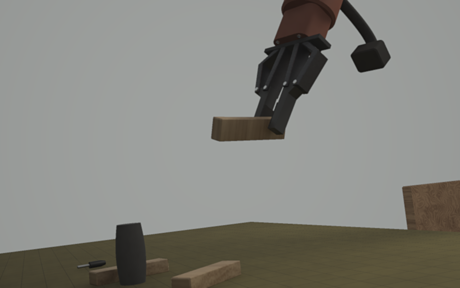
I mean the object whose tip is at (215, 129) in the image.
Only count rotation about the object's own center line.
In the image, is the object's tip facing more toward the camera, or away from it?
Toward

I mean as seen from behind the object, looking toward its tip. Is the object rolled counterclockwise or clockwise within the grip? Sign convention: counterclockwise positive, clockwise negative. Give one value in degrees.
14

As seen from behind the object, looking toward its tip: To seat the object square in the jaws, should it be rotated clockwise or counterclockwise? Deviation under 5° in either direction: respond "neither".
Clockwise

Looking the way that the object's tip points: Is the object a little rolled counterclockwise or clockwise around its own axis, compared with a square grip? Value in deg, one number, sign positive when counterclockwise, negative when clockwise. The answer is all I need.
14

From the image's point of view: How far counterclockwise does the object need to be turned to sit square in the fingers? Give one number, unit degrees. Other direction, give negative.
14
